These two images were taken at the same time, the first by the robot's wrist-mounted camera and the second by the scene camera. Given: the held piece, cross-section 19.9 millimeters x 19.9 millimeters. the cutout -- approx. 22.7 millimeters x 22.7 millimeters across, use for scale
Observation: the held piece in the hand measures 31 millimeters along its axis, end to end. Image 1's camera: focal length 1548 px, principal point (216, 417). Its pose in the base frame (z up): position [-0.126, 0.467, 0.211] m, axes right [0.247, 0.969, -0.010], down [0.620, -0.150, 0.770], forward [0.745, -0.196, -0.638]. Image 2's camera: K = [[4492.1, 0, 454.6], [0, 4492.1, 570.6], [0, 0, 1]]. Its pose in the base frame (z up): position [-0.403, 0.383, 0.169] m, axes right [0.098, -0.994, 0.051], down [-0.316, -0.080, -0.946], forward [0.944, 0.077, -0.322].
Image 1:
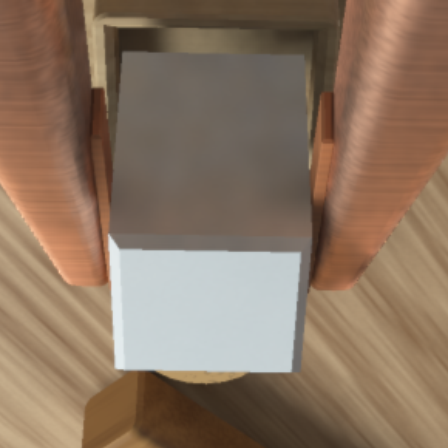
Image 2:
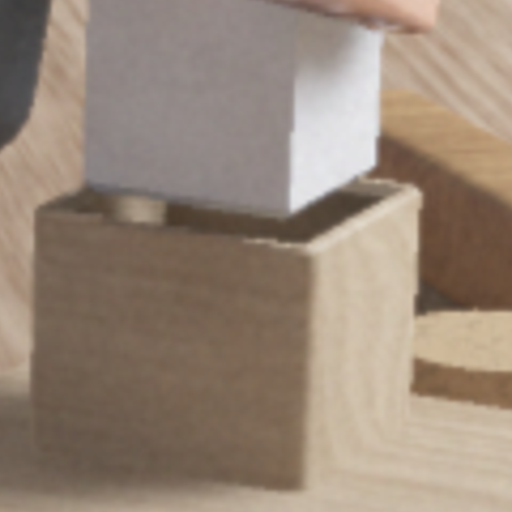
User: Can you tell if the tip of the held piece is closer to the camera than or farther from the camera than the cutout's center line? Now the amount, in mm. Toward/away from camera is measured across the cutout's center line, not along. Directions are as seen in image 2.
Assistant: 1 mm closer

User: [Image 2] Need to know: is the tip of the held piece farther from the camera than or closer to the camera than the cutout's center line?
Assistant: Closer

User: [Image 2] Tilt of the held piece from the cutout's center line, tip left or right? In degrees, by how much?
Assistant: 0°

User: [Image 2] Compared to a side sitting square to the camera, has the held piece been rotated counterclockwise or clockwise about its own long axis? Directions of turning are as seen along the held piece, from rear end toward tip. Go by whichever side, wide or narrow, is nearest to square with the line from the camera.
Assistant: Clockwise

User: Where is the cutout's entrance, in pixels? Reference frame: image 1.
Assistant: (214, 115)

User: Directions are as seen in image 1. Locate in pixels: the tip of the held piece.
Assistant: (212, 118)

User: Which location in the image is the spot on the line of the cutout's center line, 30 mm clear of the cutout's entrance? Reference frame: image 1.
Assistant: (211, 303)

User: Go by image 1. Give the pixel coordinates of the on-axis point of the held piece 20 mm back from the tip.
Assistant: (210, 240)

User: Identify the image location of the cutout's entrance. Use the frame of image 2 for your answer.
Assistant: (230, 197)

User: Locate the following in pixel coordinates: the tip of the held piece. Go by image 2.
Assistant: (230, 184)

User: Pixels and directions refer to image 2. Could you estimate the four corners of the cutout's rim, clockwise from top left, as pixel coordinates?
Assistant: (61, 207), (167, 155), (393, 187), (297, 242)

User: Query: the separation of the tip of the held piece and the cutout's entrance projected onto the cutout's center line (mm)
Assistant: 1

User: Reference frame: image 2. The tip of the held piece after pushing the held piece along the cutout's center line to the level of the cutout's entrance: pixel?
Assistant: (229, 199)

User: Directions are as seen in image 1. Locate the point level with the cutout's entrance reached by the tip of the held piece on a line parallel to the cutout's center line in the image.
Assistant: (212, 110)

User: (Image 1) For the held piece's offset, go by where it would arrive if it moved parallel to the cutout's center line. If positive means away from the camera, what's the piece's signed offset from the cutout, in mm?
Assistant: -1 mm
